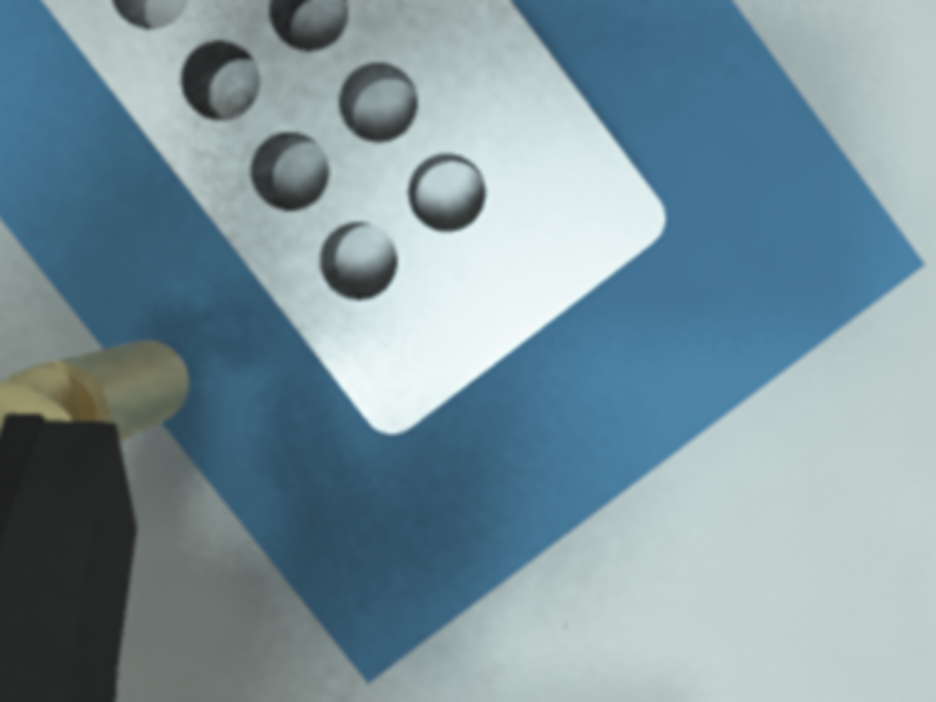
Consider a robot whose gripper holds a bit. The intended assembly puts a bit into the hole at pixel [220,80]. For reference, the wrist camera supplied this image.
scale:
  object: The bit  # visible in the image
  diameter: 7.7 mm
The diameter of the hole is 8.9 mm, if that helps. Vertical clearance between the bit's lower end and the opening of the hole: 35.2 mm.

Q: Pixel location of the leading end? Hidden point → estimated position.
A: [148, 381]
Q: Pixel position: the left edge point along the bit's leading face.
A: [115, 381]
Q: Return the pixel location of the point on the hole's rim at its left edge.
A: [180, 80]
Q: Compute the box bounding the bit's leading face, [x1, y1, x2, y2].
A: [115, 348, 181, 414]
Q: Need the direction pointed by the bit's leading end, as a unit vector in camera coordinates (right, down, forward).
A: [-0.01, -0.12, 0.99]
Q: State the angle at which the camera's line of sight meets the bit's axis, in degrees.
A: 12.0°
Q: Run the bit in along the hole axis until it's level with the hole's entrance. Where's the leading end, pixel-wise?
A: [211, 359]
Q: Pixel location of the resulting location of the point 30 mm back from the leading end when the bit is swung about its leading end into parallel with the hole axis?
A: [68, 409]
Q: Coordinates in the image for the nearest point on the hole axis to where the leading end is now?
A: [157, 42]
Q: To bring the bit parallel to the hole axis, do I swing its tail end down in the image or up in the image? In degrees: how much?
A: 0.0°
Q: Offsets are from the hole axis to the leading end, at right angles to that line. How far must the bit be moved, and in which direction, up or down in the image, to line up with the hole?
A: 31.0 mm up
